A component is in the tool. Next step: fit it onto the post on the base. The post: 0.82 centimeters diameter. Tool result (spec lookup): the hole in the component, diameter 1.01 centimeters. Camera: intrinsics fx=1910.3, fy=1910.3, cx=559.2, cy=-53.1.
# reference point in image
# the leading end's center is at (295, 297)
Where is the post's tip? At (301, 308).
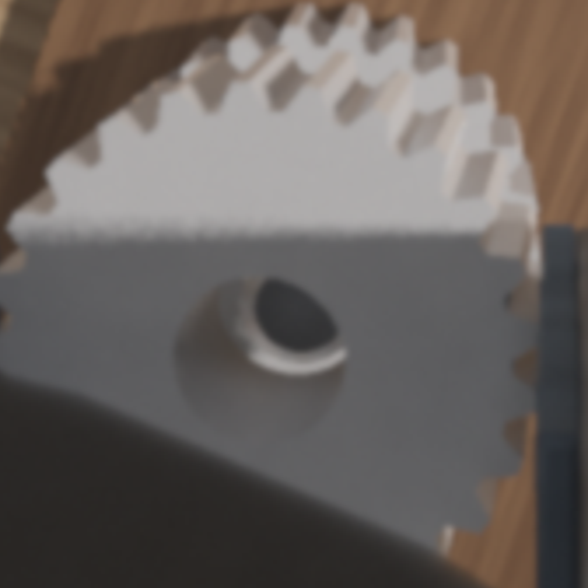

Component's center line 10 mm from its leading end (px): (266, 348)
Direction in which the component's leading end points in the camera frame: [0.04, -0.12, 0.99]
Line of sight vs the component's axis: 20°
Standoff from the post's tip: 3 mm
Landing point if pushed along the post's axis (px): (298, 285)
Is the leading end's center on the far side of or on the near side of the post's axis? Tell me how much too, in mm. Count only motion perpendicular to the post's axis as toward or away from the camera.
1 mm to the near side
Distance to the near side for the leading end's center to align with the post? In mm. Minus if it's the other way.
-1
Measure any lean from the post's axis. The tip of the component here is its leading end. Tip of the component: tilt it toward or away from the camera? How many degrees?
Away, 2°
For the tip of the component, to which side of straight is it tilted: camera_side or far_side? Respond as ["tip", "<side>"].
["tip", "camera_side"]
